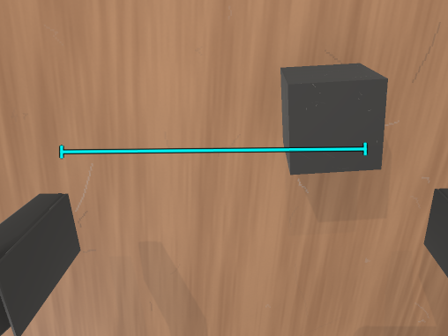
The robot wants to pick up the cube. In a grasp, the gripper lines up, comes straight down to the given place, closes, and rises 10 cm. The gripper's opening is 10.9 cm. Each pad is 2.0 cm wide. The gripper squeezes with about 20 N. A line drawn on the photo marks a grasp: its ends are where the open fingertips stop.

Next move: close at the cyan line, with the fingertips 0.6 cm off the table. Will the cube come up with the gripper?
No.
